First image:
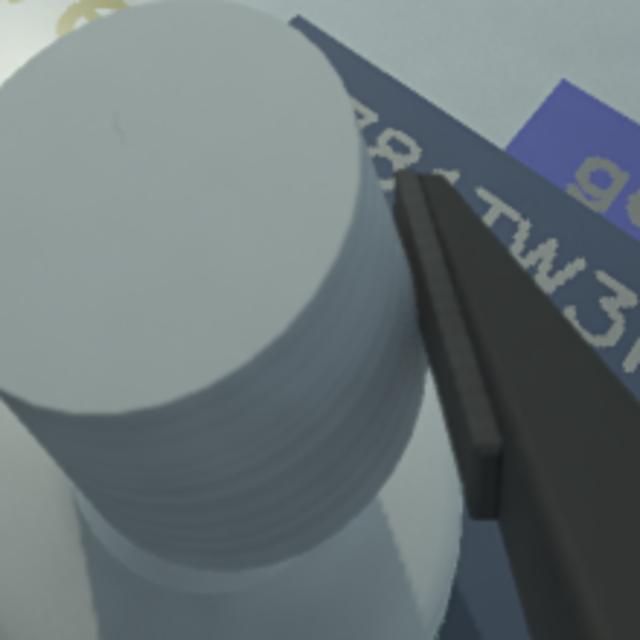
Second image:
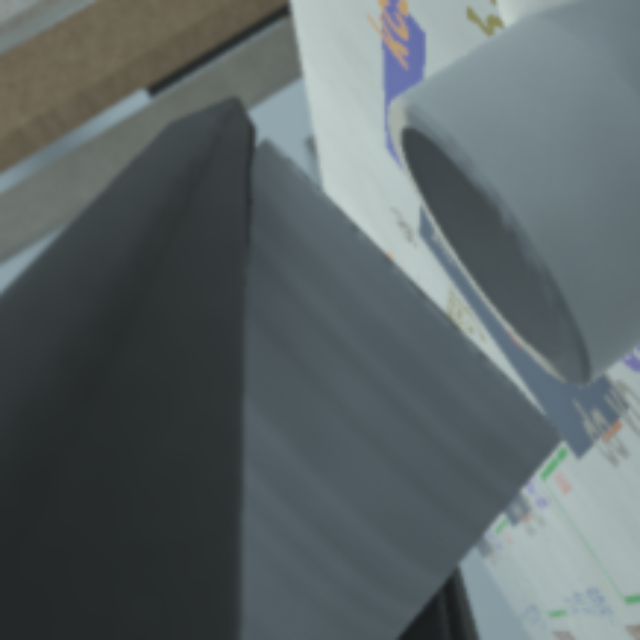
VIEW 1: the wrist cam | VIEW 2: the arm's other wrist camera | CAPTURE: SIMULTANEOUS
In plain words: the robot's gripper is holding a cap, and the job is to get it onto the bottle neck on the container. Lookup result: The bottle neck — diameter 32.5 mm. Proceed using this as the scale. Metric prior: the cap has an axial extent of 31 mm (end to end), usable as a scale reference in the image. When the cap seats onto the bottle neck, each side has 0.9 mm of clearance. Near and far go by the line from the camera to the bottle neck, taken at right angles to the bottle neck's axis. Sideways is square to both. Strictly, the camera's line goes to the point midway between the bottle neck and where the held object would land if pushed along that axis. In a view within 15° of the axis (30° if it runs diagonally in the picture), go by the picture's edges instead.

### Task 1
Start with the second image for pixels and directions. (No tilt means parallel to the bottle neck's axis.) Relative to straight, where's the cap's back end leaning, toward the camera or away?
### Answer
It's leaning away from the camera.

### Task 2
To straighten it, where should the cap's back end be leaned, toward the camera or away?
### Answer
It should be leaned toward the camera.

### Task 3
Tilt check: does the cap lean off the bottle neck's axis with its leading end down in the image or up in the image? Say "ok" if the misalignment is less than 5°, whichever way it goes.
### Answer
up

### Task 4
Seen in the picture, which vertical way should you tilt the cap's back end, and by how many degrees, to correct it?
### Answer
Up, 13°

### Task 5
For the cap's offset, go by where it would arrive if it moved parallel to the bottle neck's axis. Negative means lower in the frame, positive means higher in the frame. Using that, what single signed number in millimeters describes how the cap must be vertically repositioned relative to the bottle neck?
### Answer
-1 mm

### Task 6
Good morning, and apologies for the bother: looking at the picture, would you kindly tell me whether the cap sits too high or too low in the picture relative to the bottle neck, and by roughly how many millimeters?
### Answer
Too high, by 1 mm

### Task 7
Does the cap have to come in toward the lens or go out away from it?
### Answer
out

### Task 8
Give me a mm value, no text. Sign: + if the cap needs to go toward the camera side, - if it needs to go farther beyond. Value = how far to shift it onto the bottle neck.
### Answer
-5
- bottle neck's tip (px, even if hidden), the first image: [204, 357]
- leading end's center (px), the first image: [238, 351]
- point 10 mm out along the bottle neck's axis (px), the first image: [202, 308]
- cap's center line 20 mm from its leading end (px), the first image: [178, 246]
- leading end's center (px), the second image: [408, 278]
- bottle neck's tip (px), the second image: [477, 241]
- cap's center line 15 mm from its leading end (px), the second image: [297, 401]
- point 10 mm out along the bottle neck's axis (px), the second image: [395, 299]
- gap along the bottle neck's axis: 9 mm
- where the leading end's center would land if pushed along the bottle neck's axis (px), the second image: [480, 228]
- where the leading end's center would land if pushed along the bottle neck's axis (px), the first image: [238, 391]

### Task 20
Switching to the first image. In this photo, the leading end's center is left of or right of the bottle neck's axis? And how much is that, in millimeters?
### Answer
4 mm right
